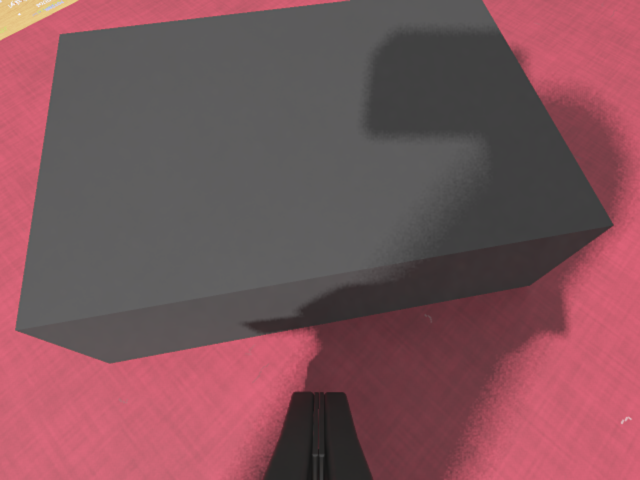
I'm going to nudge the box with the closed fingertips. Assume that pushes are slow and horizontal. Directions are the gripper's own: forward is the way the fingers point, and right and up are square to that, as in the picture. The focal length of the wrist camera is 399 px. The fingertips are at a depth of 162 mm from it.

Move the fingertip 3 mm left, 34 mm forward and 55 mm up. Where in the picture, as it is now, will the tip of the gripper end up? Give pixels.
(314, 264)

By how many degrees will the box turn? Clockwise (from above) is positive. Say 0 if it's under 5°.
0

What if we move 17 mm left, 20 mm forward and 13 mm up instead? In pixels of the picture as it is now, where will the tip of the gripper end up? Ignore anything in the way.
(281, 361)
